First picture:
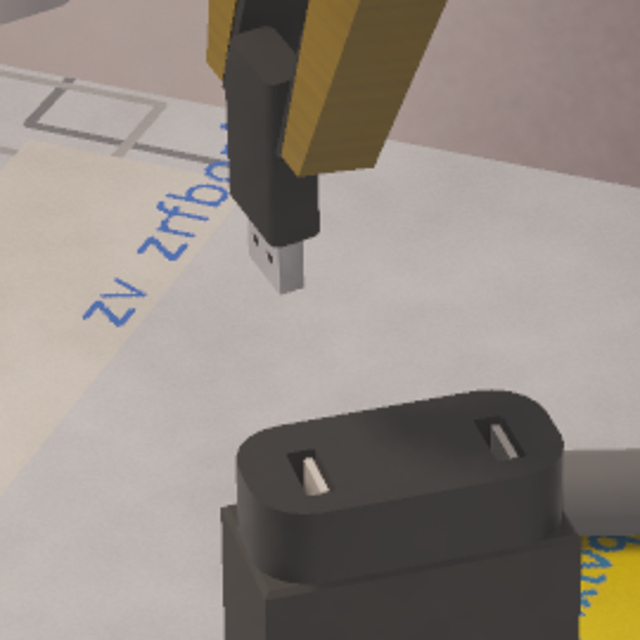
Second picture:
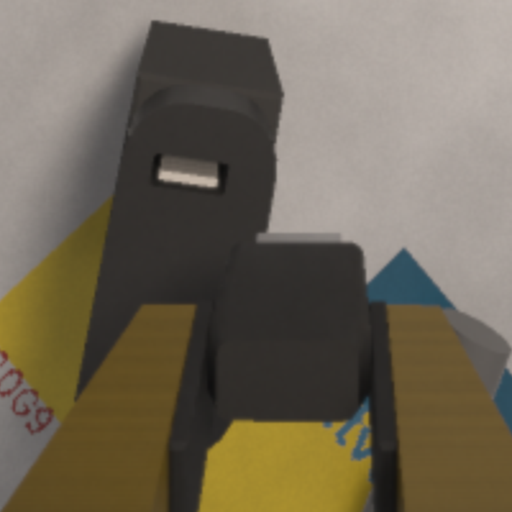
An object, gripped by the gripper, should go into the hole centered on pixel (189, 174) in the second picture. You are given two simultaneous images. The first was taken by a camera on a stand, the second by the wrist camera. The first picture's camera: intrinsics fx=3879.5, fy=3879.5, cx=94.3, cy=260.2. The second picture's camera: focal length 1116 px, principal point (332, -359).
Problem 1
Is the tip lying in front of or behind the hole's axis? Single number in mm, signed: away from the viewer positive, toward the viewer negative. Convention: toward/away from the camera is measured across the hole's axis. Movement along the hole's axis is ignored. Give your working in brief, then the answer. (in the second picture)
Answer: The second picture: tip at (299, 249), hole at (189, 174)
The first picture: tip at (276, 271), hole at (311, 472)
Let g be the gap along the axis, d the offset away from the second picture's camera, and s the offset to the right in the second picture
s ≈ 15.6 mm
In the second picture it looks 9.5 mm out along the axis: 0.28 g + 0.95 d - 0.13 s = 9.5
In the first picture it looks 32.6 mm out along the axis: 0.82 g + 0.31 d + 0.49 s = 32.6
Solving: g = 29.1 mm, d = 3.6 mm
Final answer: 3.6

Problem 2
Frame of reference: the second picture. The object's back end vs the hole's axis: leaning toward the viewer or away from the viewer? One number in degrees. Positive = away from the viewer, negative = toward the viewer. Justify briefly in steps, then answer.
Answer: If it were straight, the object would be seen about 20° from end-on
It's seen about 16° from end-on
Its back end leans 20 - 16 = 4° toward the viewer, so its tip points away from the viewer
Final answer: -4

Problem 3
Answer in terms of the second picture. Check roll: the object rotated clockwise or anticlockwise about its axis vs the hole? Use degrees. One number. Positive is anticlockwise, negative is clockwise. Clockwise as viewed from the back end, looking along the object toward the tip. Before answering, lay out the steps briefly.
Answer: Across its tip, its midline runs from (256, 249) to (341, 249)
Matched to the hole, that would run from (257, 242) to (341, 257)
So it's rolled about 9° anticlockwise
Final answer: 9

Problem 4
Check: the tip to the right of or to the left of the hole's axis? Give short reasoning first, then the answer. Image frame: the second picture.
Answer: Tip at (299, 249), hole at (189, 174)
Gap along the axis ≈ 29.2 mm
Pushed straight in, it lands at (284, 183)
Its miss has a component of 94.7 px to the right
Scale that way ≈ 6.09 px/mm
Offset = 94.7 / 6.09 = 15.6 mm
Final answer: right
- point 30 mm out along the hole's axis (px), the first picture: (309, 317)
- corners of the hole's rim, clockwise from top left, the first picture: (285, 453), (314, 448), (337, 490), (307, 496)
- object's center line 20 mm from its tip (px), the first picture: (273, 174)
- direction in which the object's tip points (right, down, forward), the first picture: [0.05, 0.77, 0.63]
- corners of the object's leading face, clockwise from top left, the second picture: (256, 232), (341, 232), (341, 267), (256, 267)
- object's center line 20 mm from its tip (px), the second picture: (294, 299)
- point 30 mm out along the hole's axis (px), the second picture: (185, 241)
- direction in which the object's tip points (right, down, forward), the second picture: [0.00, 0.22, 0.97]
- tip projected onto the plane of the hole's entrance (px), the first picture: (278, 419)

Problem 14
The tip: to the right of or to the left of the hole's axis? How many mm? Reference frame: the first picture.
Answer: 5.1 mm left

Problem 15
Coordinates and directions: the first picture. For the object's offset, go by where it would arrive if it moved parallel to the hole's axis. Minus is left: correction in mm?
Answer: 5.1 mm
